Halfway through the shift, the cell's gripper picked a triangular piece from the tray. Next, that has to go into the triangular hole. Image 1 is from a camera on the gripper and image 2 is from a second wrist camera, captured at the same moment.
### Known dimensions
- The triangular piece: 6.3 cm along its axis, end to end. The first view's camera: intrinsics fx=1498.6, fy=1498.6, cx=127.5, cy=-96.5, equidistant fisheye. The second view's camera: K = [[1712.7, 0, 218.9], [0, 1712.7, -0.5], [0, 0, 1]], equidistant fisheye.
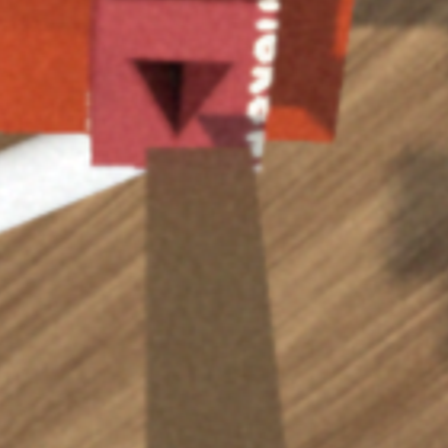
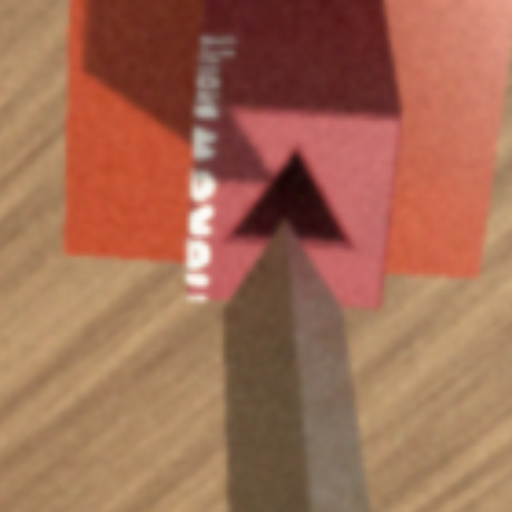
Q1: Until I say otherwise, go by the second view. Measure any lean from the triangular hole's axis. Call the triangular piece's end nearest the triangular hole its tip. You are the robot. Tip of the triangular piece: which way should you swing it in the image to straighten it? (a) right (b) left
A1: a

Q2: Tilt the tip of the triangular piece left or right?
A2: Right

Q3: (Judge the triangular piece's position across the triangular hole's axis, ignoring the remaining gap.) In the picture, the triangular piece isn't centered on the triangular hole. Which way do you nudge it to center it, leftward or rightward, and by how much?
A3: Rightward, 0.8 mm

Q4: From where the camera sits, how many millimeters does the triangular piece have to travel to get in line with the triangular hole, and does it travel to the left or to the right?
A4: 0.8 mm, to the right

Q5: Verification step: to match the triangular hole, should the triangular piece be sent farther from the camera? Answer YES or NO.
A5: YES

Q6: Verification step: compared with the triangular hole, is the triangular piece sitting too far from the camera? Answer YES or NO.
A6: NO

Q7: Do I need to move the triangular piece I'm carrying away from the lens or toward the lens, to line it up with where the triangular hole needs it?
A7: I need to move it away from the lens.
